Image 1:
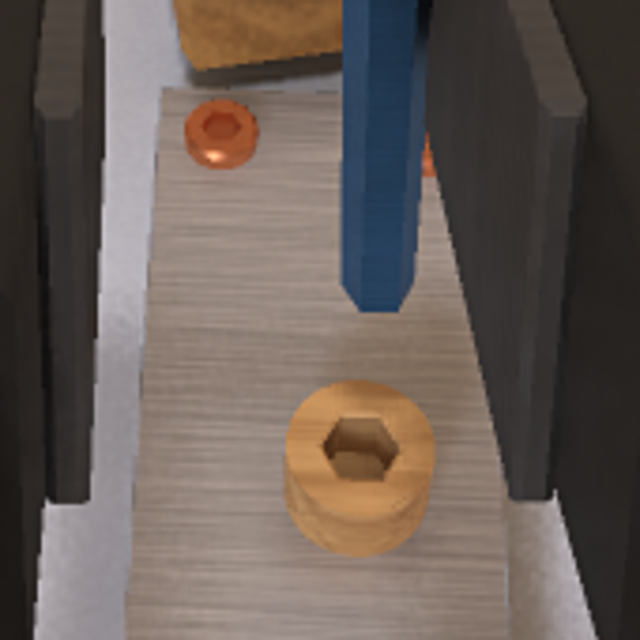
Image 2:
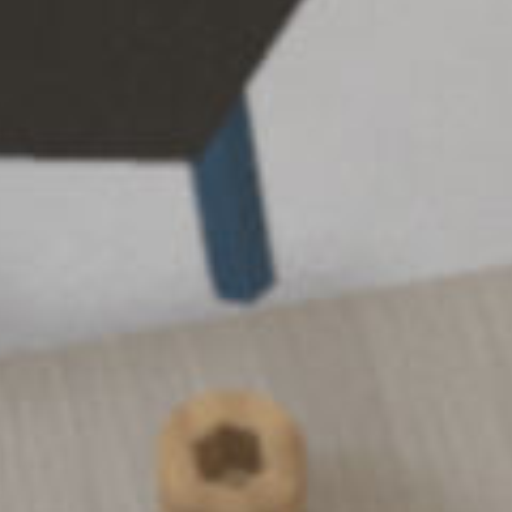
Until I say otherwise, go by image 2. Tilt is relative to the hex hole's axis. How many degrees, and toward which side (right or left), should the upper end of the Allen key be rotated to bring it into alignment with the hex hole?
6° to the right

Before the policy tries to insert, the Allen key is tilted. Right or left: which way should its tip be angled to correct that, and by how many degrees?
Left, 6 degrees

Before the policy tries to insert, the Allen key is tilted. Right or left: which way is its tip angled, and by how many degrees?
Right, 6 degrees

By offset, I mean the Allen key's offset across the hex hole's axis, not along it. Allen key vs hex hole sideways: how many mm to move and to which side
0.9 mm, left
